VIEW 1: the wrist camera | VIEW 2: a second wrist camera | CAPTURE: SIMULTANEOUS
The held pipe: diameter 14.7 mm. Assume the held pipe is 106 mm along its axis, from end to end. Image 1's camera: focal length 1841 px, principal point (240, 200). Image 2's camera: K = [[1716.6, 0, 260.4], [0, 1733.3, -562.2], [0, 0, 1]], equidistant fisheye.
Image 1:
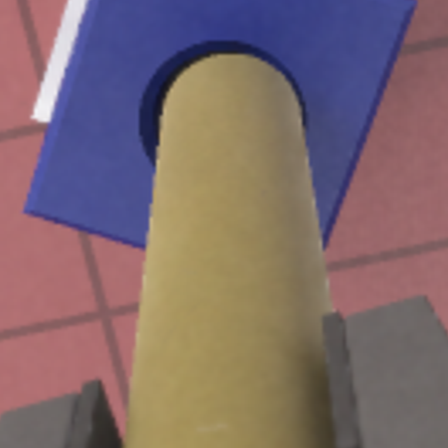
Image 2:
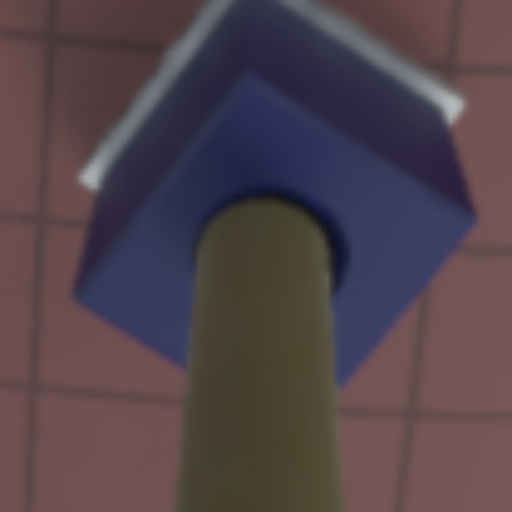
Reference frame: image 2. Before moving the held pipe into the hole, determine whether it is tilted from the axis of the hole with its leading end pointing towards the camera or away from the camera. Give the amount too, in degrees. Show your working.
If it were straight, the held pipe would be seen about 24° from end-on
It's seen about 26° from end-on
Its tail end leans 26 - 24 = 2° away from the camera, so its leading end points towards the camera
Answer: towards, 2 degrees
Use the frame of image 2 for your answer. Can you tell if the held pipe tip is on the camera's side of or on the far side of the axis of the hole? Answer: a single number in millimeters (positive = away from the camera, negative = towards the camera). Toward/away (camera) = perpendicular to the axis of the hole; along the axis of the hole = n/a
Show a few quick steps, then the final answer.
Image 2: leading end at (262, 258), hole at (270, 257)
Image 1: leading end at (231, 121), hole at (222, 121)
Let g be the gap along the axis, d the offset away from image 2's camera, and s the offset to the right in image 2
s ≈ -0.9 mm
In image 2 it looks 0.1 mm out along the axis: 0.41 g + 0.91 d + 0.01 s = 0.1
In image 1 it looks 0.0 mm out along the axis: 0.29 g - 0.92 d + 0.27 s = 0.0
Solving: g = 0.5 mm, d = -0.1 mm
Answer: -0.1
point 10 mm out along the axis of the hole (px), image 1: (223, 150)
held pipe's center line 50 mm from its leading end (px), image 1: (235, 282)
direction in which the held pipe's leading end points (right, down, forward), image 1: [-0.01, -0.30, 0.95]
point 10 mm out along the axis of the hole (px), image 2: (271, 294)
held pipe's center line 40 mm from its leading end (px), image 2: (260, 441)
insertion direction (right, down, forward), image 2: [0.00, 0.05, 1.00]
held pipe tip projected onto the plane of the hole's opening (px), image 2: (262, 256)
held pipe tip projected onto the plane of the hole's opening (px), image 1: (231, 120)
